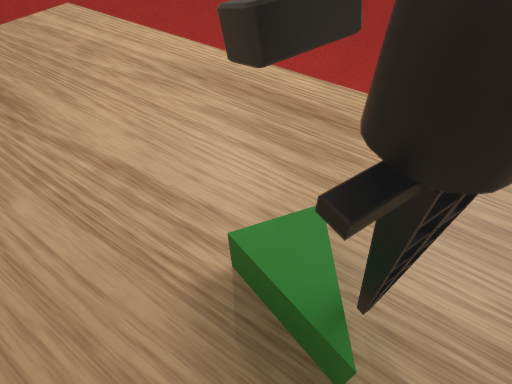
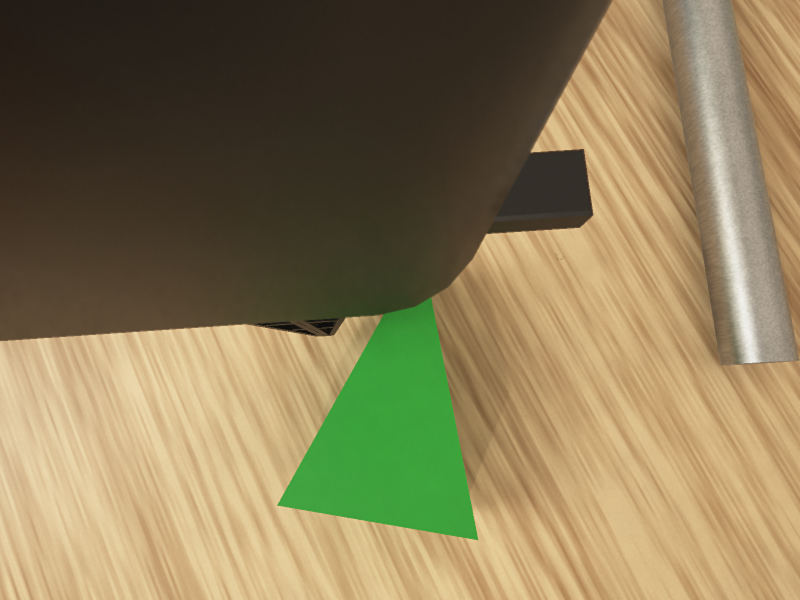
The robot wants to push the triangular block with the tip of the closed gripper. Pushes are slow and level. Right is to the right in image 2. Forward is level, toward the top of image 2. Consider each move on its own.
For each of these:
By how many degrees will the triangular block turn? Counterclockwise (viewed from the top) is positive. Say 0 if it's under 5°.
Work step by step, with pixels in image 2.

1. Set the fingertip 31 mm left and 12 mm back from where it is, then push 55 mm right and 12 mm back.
Center of mass: (393, 421)
Path: (237, 364) to (389, 398)
Looking along the push, its line passes 7 mm left of the center of mass.
Pushing on the left turns it clockwise.
Answer: -21

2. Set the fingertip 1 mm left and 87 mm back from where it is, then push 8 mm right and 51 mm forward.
Center of mass: (393, 421)
Path: (316, 588) to (344, 430)
Looking along the push, its line passes 17 mm left of the center of mass.
Pushing on the left turns it clockwise.
Answer: -17

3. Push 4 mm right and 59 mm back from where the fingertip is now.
Center of mass: (393, 421)
Path: (325, 329) to (332, 500)
Looking along the push, its line passes 23 mm right of the center of mass.
Pushing on the right turns it counterclockwise.
Answer: 23

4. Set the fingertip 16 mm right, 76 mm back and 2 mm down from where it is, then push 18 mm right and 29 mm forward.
Center of mass: (393, 421)
Path: (366, 552) to (419, 463)
Looking along the push, its line passes 16 mm right of the center of mass.
Pushing on the right turns it counterclockwise.
Answer: 19

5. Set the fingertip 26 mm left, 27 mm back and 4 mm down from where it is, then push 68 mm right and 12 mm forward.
Center of mass: (393, 421)
Path: (254, 406) to (441, 372)
Looking along the push, its line passes 14 mm left of the center of mass.
Pushing on the left turns it clockwise.
Answer: -39

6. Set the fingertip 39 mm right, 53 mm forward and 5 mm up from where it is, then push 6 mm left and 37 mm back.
Center of mass: (393, 421)
Path: (430, 188) to (415, 286)
The line of the push goes through the center of mass.
That leaves almost no lever to turn it.
Answer: 0
